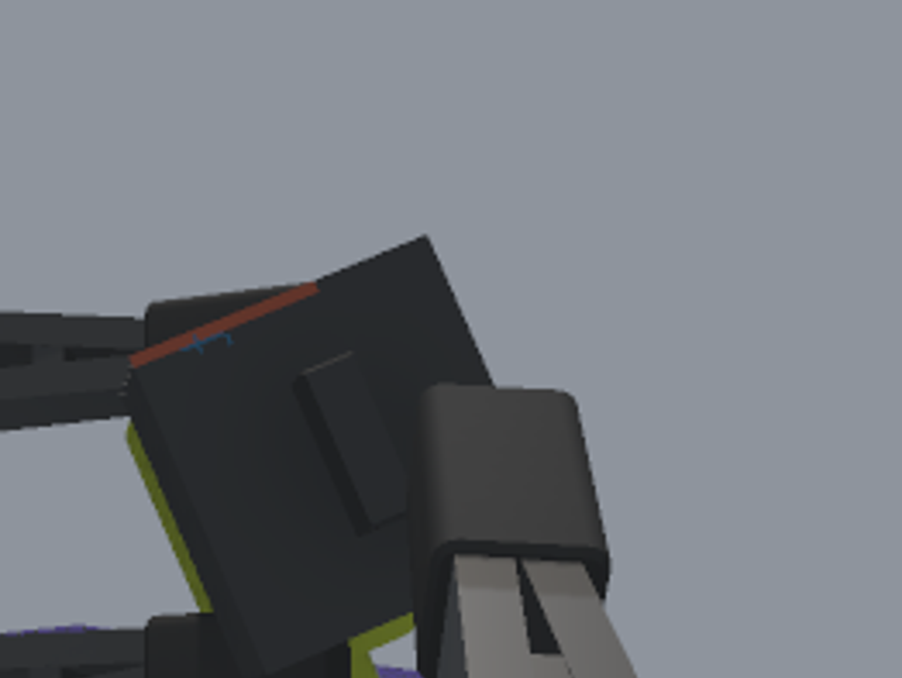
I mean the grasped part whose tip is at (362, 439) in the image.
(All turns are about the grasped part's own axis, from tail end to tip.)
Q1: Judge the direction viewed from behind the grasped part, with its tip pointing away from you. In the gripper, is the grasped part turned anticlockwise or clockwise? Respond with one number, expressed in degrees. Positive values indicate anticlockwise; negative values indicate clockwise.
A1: -24

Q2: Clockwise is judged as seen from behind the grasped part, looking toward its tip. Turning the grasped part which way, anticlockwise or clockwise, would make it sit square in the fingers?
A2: anticlockwise

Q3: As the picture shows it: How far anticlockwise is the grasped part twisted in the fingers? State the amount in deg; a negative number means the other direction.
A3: 24
